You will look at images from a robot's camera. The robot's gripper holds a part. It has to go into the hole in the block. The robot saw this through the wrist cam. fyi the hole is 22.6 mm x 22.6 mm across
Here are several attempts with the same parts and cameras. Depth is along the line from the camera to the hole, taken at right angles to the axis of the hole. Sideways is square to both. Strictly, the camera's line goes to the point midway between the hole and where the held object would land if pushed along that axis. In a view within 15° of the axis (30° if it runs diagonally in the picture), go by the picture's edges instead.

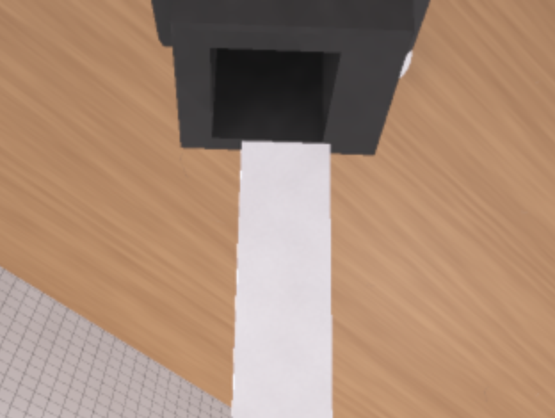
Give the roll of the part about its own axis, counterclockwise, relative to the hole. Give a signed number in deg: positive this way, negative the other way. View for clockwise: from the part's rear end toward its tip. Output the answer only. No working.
0.0
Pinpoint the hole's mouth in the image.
[271, 98]
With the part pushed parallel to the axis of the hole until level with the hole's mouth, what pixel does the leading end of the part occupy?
[283, 117]

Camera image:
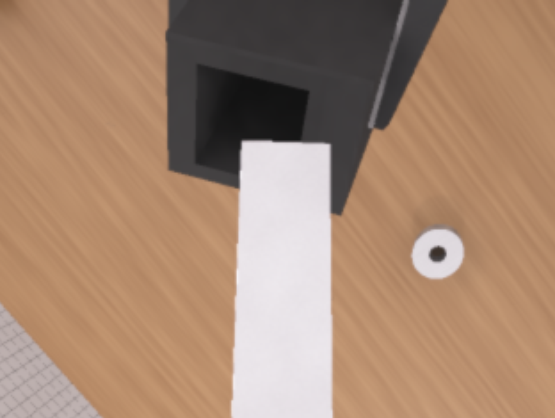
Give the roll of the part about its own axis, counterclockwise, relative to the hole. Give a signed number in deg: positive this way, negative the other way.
0.0
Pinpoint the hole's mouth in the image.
[247, 130]
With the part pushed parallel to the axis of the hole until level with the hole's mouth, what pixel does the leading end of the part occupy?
[299, 129]

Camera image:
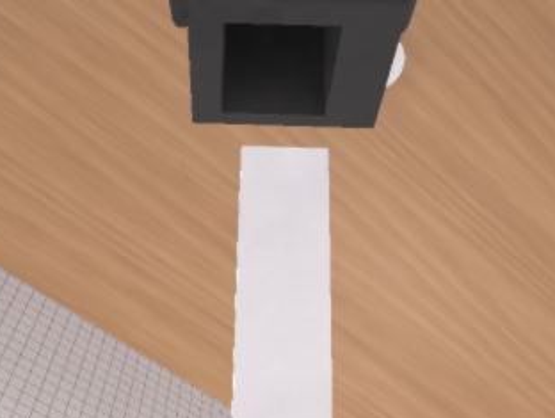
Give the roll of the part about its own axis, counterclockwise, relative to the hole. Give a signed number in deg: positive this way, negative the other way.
0.0
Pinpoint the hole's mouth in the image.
[277, 72]
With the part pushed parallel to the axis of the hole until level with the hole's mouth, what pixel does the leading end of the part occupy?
[282, 73]

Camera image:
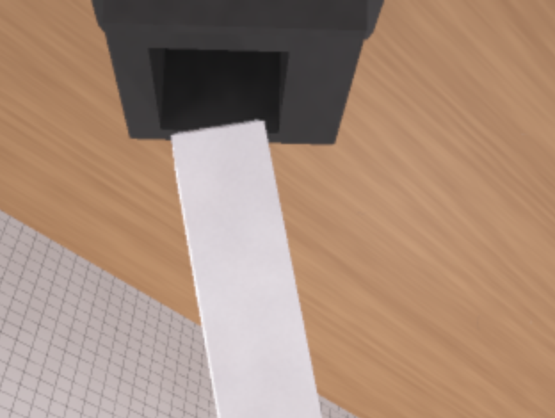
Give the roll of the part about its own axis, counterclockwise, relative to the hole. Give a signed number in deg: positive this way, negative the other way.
0.0
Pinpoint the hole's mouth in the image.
[219, 94]
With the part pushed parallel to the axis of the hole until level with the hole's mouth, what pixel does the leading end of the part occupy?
[218, 104]

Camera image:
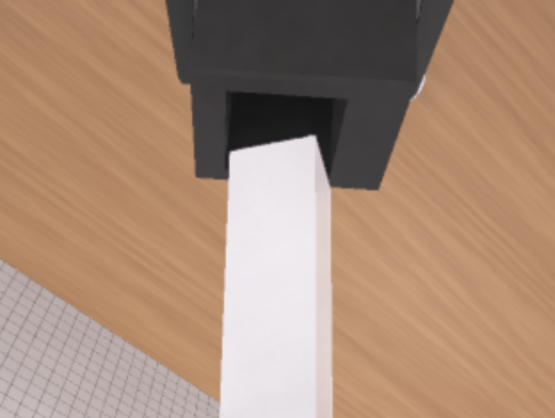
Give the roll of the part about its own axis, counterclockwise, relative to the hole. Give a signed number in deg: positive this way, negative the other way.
18.3
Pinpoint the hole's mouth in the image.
[281, 137]
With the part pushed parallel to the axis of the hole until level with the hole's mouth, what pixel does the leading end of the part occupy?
[285, 122]

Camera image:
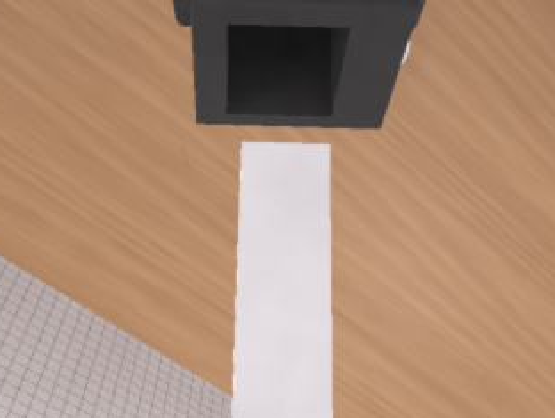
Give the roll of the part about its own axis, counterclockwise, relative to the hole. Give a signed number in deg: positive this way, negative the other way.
0.0
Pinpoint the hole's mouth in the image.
[283, 74]
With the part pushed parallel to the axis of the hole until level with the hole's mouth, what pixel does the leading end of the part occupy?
[283, 74]

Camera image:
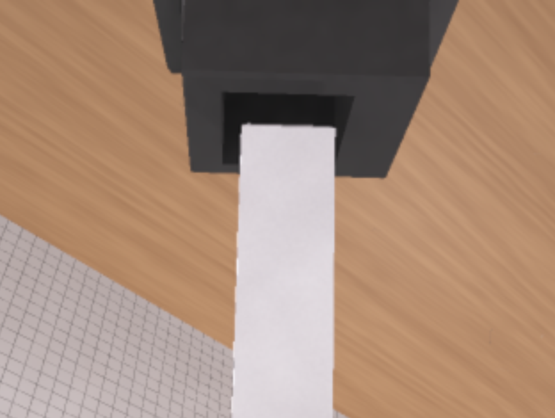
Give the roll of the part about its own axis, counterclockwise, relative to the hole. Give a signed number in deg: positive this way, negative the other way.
0.0
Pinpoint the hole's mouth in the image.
[282, 133]
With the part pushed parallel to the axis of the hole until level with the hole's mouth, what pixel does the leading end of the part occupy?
[285, 122]

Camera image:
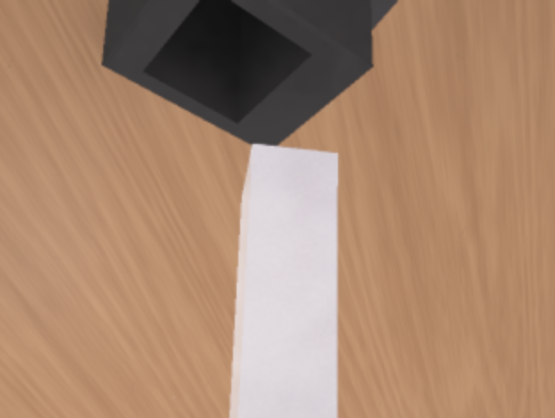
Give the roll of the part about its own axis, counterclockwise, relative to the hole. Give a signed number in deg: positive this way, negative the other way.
30.4
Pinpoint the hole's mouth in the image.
[225, 63]
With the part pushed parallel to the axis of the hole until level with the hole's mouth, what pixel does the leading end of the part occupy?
[288, 102]
